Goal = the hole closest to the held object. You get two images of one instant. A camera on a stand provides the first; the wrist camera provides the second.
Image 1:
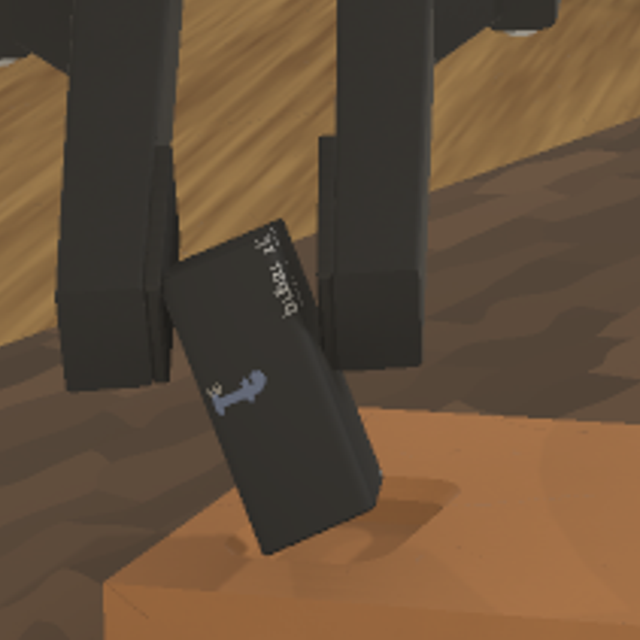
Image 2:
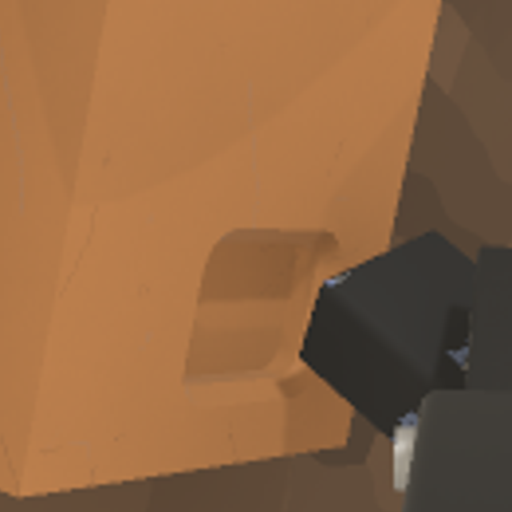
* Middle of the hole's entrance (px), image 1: (345, 516)
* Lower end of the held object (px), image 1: (325, 517)
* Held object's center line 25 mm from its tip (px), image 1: (232, 275)
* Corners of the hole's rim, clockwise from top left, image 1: (233, 548), (325, 477), (451, 486), (366, 558)
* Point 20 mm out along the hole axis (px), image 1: (339, 321)
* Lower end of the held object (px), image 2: (367, 292)
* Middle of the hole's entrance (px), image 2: (266, 317)
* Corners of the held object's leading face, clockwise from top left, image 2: (319, 280), (439, 224), (411, 304), (294, 362)
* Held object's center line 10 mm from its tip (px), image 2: (435, 352)
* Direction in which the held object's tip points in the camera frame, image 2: [-0.72, -0.63, 0.29]
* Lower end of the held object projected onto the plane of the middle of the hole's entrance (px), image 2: (333, 282)
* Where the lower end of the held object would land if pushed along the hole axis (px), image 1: (327, 560)
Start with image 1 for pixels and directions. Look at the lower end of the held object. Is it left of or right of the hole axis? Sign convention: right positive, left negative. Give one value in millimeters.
-2
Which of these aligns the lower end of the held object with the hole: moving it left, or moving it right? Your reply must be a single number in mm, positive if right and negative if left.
2
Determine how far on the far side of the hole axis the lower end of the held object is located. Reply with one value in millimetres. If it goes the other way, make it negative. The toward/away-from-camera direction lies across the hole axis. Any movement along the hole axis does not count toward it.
-12
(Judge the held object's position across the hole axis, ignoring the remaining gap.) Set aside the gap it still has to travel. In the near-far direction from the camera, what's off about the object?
It's too near the camera.
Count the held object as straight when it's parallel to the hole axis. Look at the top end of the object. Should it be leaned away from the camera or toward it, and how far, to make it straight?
Toward the camera, 10.9 degrees
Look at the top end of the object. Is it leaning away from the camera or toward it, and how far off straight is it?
Away from the camera, 10.9 degrees
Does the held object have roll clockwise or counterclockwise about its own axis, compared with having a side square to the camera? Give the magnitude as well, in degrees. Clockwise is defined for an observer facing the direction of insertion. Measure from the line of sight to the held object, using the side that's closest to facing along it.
Clockwise, 7.0°
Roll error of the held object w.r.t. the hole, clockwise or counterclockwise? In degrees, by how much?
Counterclockwise, 24.1°
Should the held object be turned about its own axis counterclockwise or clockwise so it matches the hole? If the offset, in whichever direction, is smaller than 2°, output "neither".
Clockwise
